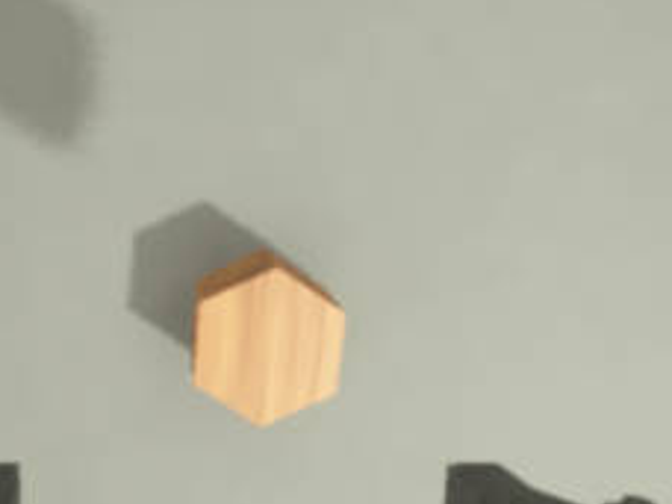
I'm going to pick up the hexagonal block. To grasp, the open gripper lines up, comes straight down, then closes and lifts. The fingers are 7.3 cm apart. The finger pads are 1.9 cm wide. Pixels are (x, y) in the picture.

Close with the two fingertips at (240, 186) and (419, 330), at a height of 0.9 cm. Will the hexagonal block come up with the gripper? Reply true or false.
false
